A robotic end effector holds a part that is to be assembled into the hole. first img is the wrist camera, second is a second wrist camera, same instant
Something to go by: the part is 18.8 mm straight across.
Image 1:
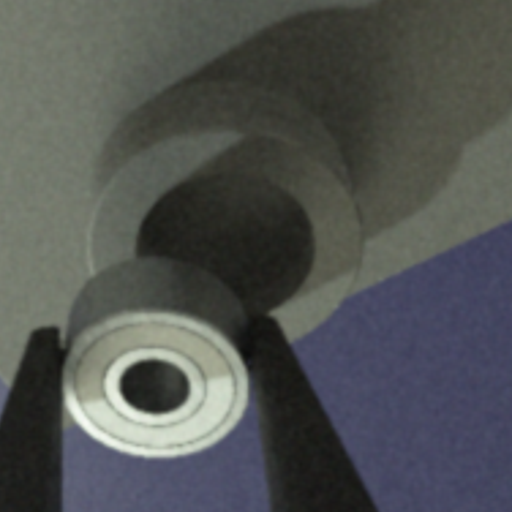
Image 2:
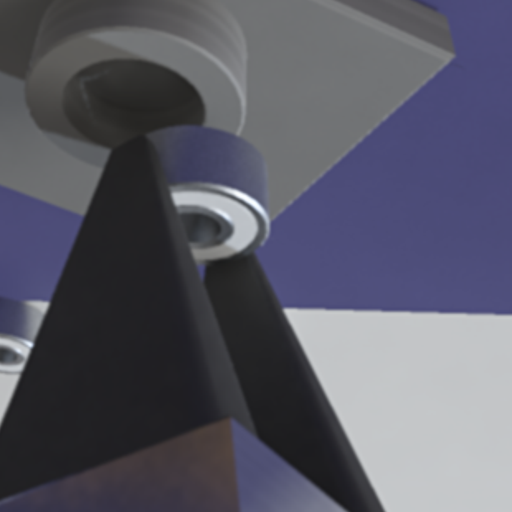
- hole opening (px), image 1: (225, 250)
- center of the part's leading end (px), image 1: (156, 330)
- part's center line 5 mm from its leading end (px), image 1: (155, 363)
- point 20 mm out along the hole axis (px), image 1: (243, 378)
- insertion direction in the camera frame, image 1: [0.03, -0.42, 0.91]
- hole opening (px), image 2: (133, 108)
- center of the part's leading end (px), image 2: (194, 170)
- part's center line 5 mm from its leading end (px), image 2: (193, 203)
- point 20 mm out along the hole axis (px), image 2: (114, 240)
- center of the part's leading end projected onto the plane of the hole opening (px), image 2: (196, 130)
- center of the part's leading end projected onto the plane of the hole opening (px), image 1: (155, 291)
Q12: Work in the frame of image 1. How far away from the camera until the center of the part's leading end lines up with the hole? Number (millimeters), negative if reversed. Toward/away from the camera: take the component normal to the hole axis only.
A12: -5
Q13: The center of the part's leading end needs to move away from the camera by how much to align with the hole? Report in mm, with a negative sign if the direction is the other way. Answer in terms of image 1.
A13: -5
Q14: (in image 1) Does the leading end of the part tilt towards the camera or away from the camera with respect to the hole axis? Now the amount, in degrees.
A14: towards, 0.2 degrees
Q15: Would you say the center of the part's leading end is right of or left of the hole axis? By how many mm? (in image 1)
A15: left, 8 mm
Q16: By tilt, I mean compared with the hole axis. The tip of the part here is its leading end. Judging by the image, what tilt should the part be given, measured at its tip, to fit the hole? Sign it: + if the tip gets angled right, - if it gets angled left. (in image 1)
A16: -3.0°
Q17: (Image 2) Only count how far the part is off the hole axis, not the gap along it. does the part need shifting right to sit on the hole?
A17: no
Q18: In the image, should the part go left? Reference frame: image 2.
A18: Yes
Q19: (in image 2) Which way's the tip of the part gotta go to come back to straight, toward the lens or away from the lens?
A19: Away
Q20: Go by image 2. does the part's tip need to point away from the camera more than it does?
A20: yes
